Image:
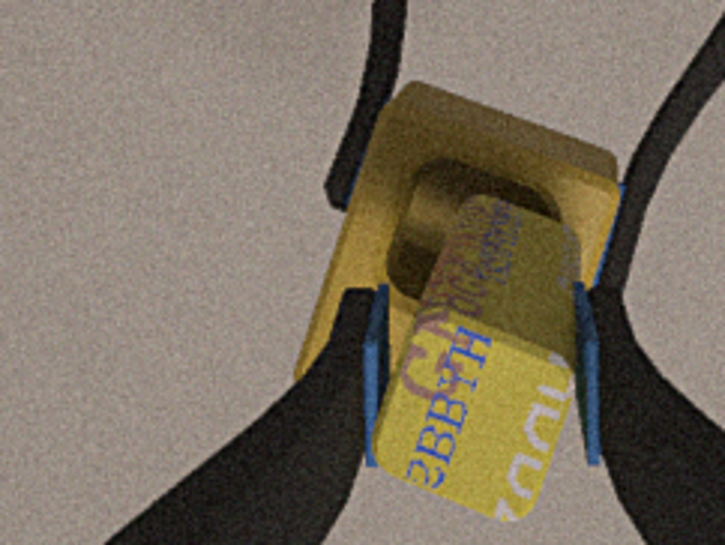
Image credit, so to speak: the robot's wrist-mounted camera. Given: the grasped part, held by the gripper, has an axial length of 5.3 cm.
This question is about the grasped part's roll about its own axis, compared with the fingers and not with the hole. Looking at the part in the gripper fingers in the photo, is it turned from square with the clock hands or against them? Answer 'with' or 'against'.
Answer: with
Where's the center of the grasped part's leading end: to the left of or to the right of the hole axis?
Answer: right
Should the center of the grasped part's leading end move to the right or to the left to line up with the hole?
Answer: left
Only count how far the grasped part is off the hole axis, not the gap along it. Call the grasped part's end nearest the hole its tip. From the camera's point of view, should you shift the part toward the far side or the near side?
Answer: The near side
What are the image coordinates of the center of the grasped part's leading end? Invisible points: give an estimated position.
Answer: (506, 269)
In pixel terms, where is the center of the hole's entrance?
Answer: (465, 245)
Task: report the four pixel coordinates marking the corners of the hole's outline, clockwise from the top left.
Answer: (420, 150), (559, 201), (512, 343), (373, 289)
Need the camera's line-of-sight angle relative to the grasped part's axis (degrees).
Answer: 19.1 deg
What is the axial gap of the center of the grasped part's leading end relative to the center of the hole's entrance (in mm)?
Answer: 1.7 mm
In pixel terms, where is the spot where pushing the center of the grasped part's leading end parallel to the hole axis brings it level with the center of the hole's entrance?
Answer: (507, 265)
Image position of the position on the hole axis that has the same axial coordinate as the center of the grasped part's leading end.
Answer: (464, 249)
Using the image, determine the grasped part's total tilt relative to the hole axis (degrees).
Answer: 0.0 deg
